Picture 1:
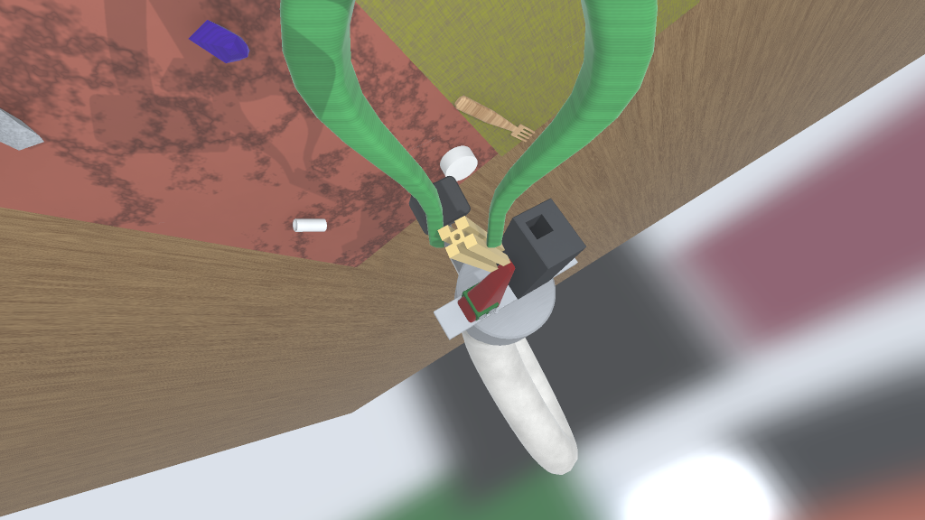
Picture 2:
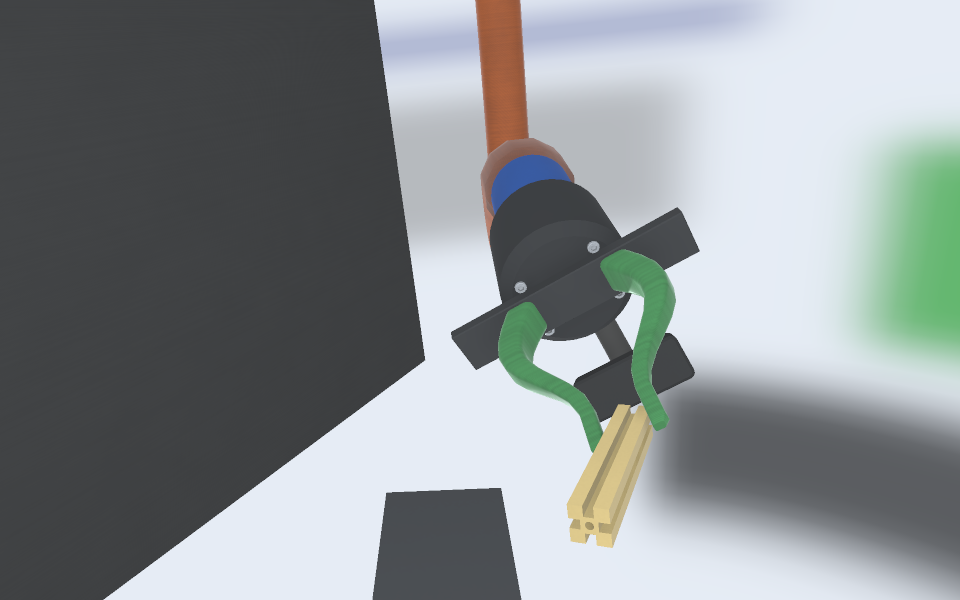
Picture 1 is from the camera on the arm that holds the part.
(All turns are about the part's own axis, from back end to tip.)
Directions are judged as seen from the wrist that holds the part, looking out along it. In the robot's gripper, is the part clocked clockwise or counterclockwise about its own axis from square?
Counterclockwise
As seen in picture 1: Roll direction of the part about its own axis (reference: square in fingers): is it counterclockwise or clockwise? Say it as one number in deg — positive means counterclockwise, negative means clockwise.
24
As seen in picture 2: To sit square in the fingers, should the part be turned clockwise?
No
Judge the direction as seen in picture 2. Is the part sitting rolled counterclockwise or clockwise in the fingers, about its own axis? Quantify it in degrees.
Clockwise, 24°
